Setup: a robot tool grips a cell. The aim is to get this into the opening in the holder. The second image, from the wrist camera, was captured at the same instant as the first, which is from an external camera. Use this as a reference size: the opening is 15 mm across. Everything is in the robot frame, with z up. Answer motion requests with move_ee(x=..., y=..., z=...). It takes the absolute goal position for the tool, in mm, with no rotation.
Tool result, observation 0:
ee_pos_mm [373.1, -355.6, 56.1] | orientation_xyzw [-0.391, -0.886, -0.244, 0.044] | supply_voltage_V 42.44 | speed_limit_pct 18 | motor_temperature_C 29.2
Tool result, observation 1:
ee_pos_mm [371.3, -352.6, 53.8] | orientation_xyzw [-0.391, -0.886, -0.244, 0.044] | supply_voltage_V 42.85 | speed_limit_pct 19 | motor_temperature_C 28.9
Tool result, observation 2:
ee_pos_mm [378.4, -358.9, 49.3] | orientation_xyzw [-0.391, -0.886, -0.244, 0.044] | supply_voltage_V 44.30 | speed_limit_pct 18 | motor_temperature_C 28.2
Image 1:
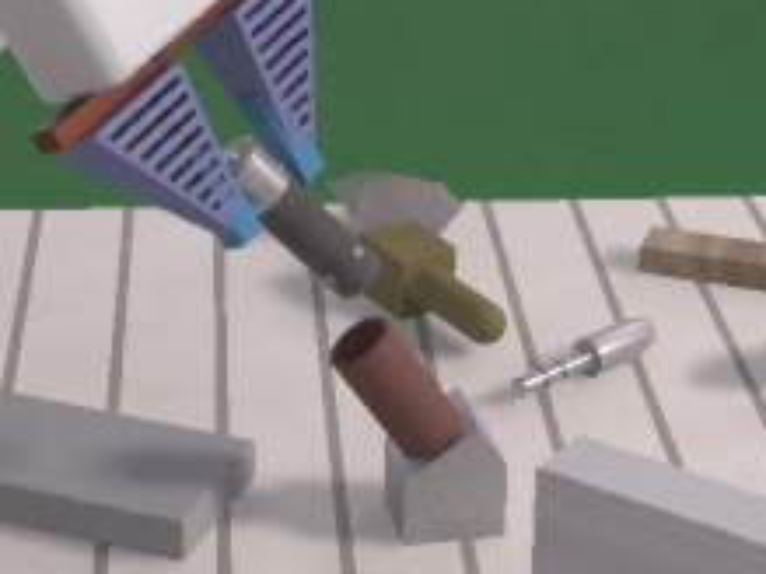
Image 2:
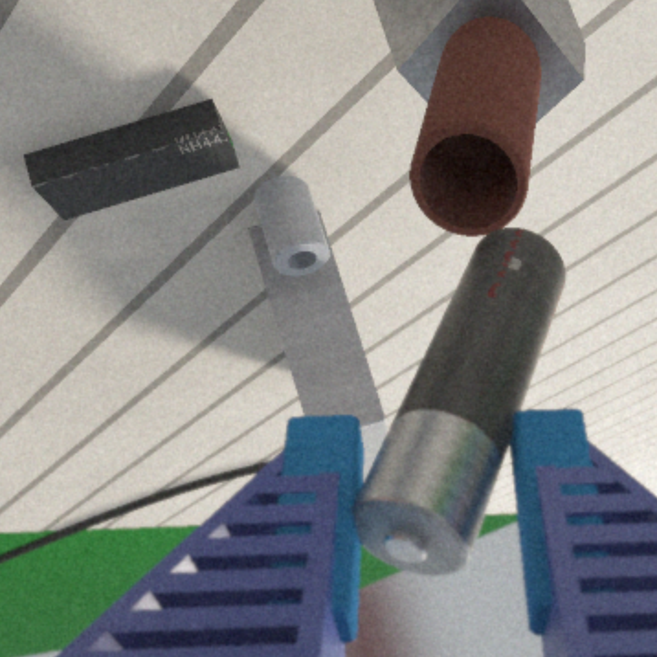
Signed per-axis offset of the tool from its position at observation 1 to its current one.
[7.1, -6.3, -4.5]
